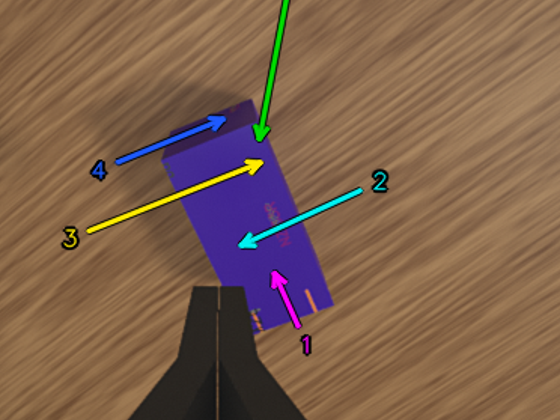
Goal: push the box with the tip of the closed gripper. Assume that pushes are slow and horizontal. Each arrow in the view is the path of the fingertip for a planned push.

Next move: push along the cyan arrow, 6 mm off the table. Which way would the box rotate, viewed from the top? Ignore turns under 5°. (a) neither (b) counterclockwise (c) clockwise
c
